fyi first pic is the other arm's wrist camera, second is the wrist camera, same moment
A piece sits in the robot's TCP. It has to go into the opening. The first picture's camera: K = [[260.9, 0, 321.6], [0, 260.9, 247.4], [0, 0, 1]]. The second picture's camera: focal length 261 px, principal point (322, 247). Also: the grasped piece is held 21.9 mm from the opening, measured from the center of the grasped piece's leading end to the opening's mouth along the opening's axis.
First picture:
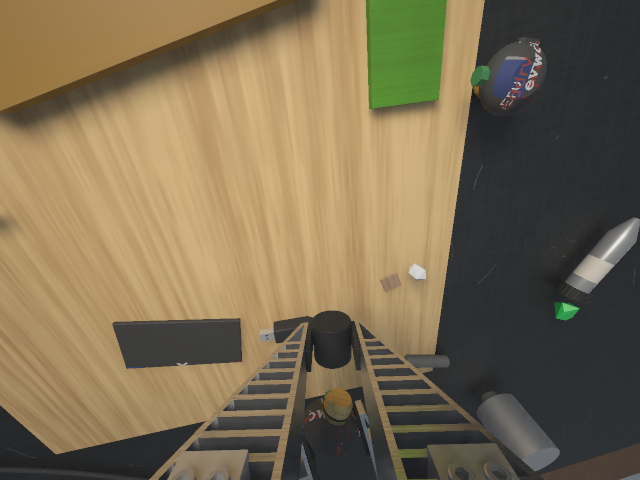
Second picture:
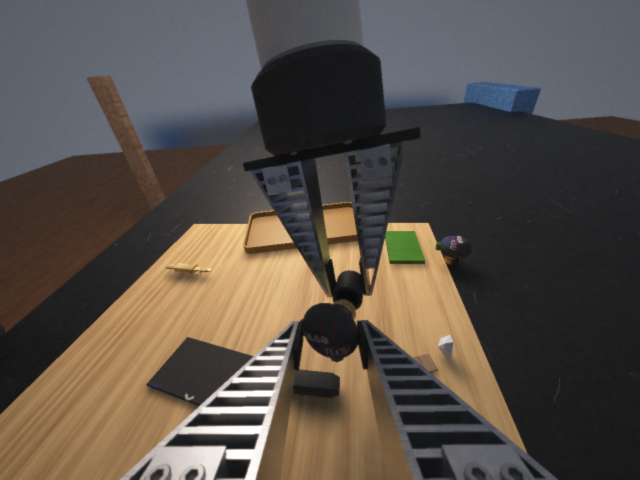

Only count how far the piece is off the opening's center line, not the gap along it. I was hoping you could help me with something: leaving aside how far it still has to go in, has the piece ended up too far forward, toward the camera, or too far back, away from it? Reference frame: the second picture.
forward
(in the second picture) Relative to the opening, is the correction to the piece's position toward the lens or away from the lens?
Away from the lens
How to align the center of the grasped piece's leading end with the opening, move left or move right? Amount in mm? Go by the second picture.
left, 0.3 mm
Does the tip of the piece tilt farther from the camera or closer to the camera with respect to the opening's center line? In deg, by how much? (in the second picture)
closer, 3.5°
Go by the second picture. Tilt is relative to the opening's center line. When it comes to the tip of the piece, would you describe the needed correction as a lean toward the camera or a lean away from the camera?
Away
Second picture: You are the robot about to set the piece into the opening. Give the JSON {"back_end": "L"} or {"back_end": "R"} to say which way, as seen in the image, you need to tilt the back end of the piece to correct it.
{"back_end": "R"}
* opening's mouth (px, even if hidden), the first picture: (332, 355)
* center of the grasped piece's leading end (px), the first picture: (340, 397)
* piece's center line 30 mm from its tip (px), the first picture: (327, 435)
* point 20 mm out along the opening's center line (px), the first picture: (334, 382)
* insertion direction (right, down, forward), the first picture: [-0.05, -0.95, -0.31]
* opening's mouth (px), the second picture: (347, 299)
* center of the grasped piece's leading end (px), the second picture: (345, 308)
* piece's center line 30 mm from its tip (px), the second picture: (323, 339)
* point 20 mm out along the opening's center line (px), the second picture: (343, 317)
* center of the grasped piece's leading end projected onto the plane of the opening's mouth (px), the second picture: (349, 288)
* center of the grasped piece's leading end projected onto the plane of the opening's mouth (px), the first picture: (339, 367)
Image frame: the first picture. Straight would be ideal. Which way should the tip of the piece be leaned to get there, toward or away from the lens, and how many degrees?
Toward the lens, 2.3°
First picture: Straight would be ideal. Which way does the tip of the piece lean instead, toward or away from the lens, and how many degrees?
Away from the lens, 2.3°
